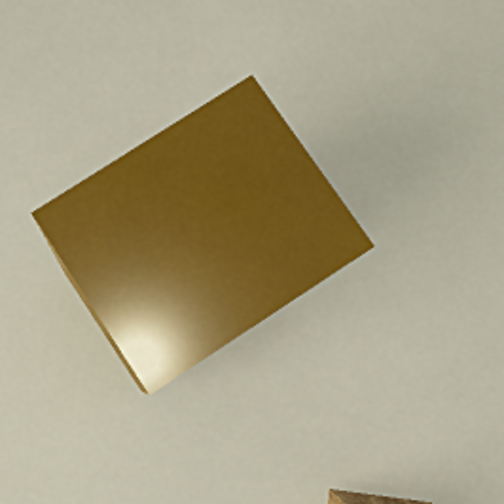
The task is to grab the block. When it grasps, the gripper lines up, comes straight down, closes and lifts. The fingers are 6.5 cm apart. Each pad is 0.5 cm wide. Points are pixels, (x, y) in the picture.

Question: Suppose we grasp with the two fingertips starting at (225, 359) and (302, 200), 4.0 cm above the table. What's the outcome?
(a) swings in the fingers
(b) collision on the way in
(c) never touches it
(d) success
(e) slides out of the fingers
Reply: e
